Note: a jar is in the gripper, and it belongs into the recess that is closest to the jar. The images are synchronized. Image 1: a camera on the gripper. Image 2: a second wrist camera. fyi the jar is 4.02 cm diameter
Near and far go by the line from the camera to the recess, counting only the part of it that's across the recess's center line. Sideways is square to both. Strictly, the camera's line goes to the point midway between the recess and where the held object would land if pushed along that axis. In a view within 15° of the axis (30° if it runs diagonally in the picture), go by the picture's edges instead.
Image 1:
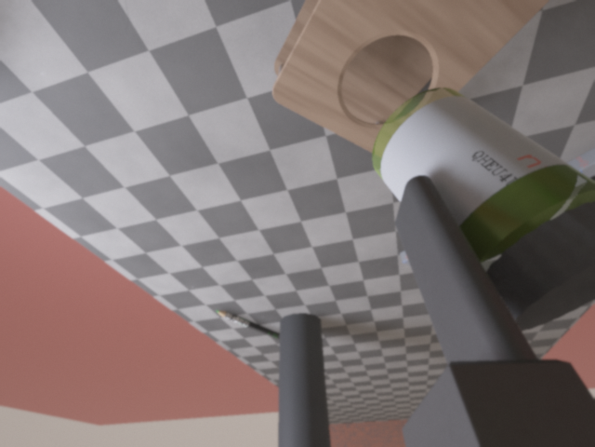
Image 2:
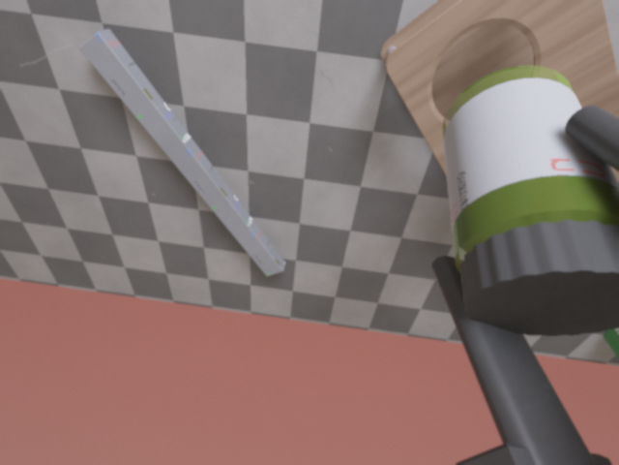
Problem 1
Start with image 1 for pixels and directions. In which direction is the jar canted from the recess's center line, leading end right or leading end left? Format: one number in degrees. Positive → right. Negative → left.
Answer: -16
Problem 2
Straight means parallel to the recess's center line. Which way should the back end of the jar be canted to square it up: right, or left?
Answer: It should be canted left.
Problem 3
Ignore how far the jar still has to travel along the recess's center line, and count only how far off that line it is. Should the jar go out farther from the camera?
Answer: No
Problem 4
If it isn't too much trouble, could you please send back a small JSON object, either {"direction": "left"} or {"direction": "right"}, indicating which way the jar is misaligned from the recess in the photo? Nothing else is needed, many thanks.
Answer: {"direction": "right"}
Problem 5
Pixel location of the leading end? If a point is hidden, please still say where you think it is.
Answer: [416, 136]
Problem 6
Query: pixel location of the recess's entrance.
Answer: [386, 85]
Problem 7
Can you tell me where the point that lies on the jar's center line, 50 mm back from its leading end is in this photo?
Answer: [512, 225]
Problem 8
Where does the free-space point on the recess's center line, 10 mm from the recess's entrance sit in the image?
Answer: [391, 96]
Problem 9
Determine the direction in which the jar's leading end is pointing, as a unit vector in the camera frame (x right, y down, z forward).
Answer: [-0.31, -0.69, 0.65]
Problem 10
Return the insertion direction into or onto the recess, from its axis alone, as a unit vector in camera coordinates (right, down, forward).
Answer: [-0.02, -0.76, 0.65]
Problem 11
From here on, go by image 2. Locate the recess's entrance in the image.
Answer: [481, 79]
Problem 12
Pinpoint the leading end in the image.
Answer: [502, 117]
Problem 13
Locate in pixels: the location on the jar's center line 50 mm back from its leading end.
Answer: [532, 231]
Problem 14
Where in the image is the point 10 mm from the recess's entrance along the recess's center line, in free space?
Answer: [489, 86]
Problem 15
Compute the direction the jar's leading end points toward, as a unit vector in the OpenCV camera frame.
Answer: [0.16, -0.82, 0.55]
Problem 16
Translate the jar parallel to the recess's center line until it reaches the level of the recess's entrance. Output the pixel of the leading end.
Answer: [471, 87]
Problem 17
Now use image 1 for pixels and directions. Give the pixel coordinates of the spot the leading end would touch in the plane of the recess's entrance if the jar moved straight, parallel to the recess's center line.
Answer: [395, 89]
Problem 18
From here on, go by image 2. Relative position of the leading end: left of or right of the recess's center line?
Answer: Left
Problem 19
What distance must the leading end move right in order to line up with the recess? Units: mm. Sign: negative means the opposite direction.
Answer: 3.5
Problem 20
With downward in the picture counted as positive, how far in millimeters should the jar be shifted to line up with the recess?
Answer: -3.3 mm
